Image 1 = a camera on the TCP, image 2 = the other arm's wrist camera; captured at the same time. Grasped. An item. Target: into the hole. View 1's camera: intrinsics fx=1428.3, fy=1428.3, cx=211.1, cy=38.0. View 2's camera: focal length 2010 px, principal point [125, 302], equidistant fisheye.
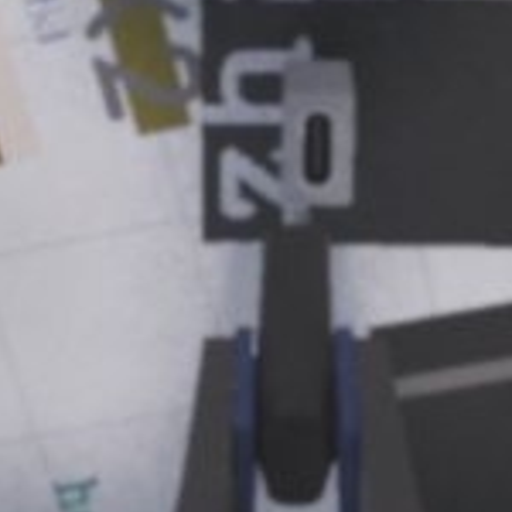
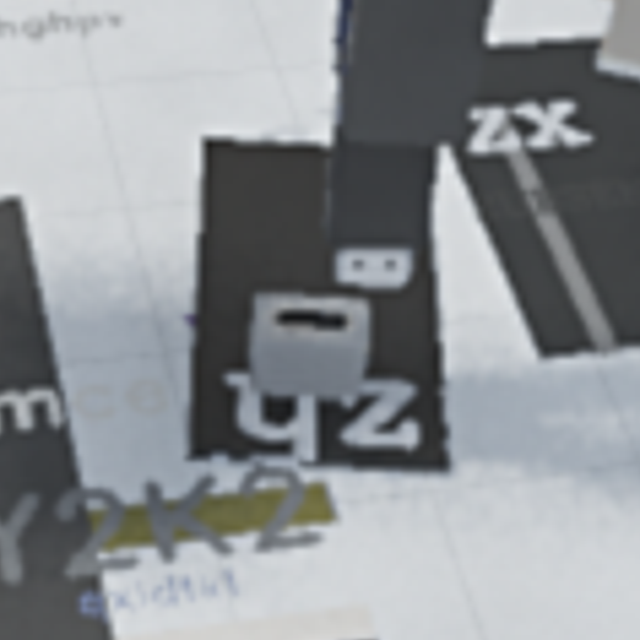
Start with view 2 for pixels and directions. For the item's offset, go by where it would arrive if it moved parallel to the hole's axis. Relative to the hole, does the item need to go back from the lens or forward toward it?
Back from the lens, 1.6 mm.
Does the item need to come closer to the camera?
No.
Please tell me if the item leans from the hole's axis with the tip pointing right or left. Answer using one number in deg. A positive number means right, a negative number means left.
2
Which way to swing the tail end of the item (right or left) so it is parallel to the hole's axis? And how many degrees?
right, 2°
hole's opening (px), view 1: [317, 149]
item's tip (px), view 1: [297, 241]
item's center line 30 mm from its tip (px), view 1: [295, 407]
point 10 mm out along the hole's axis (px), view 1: [320, 192]
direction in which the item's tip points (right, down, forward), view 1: [0.06, -0.33, 0.94]
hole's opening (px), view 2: [311, 319]
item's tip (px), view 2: [371, 277]
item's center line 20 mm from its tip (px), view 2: [386, 146]
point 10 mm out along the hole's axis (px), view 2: [319, 258]
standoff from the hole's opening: 9.7 mm
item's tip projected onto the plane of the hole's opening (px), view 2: [362, 336]
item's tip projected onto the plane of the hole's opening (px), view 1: [296, 198]
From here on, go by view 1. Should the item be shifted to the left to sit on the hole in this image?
No
